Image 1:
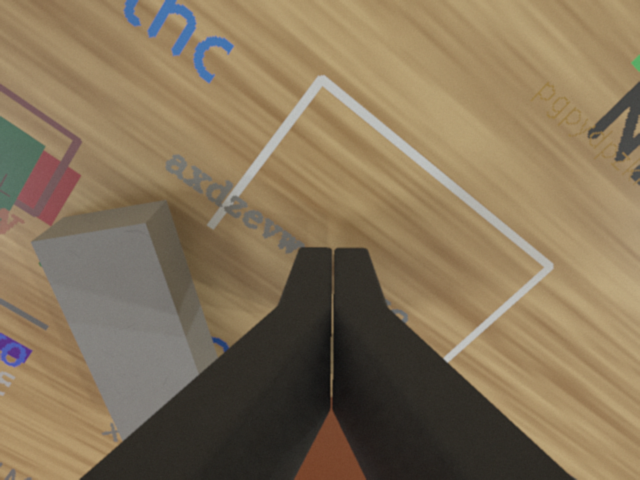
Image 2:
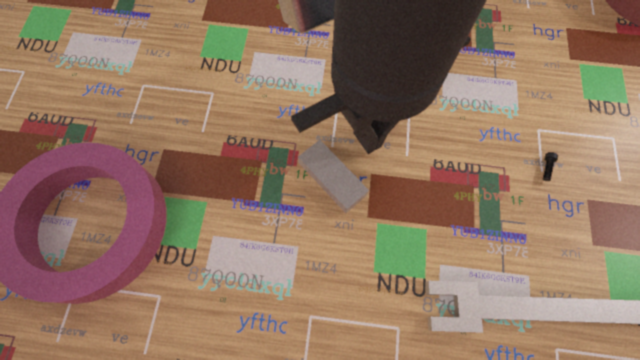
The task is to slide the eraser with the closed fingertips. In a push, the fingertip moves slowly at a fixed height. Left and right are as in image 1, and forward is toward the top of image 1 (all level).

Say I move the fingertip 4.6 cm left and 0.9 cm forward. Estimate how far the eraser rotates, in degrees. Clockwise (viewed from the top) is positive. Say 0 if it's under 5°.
-37
